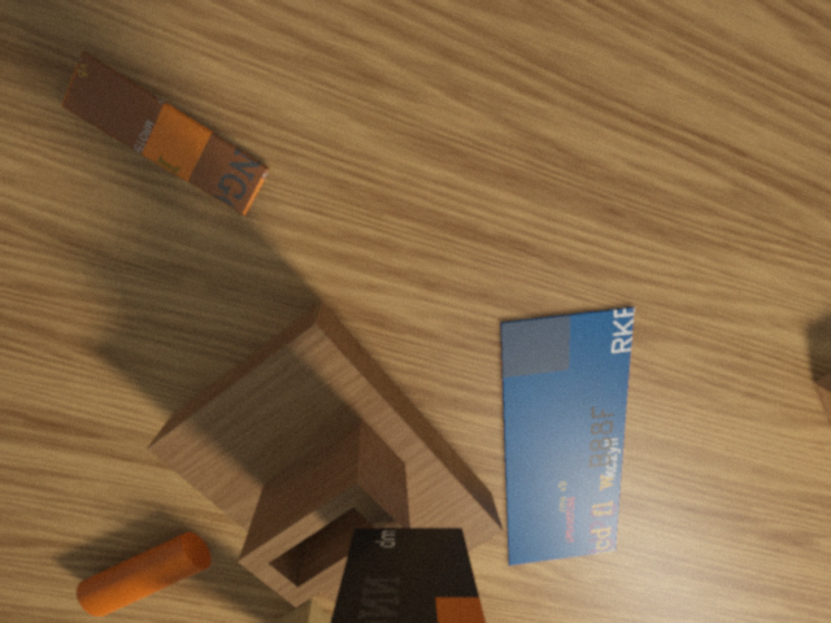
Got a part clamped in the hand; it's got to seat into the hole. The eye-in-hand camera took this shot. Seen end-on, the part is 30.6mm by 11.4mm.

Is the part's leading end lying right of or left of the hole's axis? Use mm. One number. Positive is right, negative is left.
24.1
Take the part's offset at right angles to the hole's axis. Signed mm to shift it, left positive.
24.1 mm
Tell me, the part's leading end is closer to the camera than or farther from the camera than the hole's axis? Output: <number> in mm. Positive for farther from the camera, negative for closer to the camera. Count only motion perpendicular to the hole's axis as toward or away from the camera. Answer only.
-4.7
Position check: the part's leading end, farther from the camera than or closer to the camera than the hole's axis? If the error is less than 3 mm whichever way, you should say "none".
closer
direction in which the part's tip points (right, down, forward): [-0.01, 0.01, 1.00]
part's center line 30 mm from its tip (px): (408, 614)
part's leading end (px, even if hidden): (408, 546)
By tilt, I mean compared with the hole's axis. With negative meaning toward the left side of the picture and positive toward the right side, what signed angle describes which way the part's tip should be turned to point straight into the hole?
-4°
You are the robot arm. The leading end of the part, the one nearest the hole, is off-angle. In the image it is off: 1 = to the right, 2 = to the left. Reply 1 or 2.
1
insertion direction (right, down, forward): [-0.07, -0.35, 0.93]
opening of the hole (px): (324, 548)
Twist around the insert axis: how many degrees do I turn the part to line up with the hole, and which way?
38°, counterclockwise
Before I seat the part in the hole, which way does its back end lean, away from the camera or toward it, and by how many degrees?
Toward the camera, by 21 degrees.
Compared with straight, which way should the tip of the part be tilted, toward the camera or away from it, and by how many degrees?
Toward the camera, 21°
